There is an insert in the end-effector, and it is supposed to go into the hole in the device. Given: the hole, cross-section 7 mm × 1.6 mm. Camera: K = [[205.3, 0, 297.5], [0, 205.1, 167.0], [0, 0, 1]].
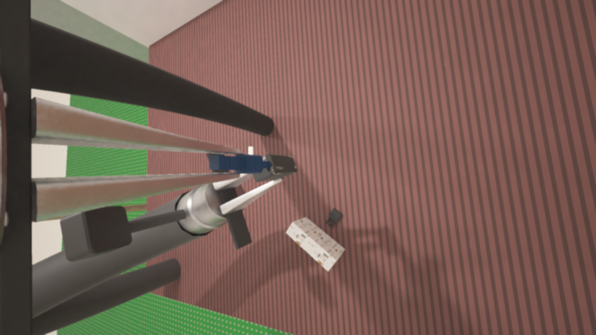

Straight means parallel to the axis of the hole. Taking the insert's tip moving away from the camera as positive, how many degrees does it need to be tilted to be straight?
2°
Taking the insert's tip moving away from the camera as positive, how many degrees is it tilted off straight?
-2°
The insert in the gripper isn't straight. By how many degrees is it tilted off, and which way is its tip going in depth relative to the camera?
2°, tip toward the camera
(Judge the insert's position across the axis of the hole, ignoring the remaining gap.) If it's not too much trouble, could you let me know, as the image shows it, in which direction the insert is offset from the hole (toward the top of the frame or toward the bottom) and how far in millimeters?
Toward the top of the frame, 2 mm
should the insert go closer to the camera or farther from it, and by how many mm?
farther from the camera, 2 mm
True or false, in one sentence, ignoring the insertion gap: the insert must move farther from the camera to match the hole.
True, it must move farther from the camera.
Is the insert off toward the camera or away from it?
toward
